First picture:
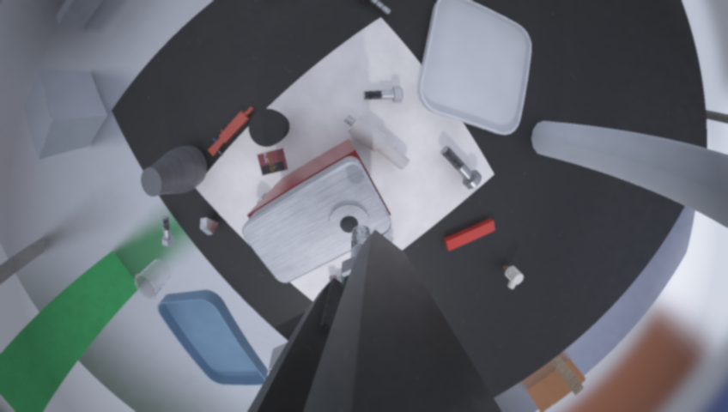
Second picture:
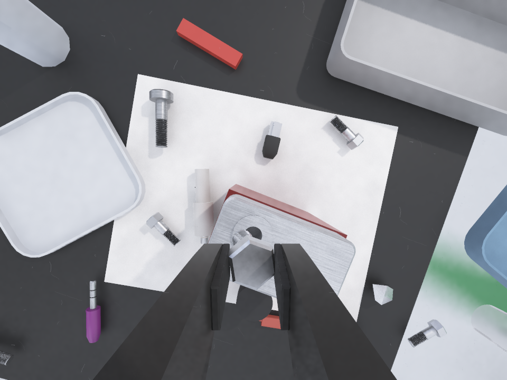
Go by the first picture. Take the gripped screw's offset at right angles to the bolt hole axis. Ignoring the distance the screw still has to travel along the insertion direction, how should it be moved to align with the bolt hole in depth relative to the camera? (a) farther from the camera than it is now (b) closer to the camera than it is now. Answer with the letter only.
a
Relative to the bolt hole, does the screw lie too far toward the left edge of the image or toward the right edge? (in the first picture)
It lies too far toward the right edge.
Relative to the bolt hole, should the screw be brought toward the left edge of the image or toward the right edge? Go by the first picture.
It should be brought toward the left edge.
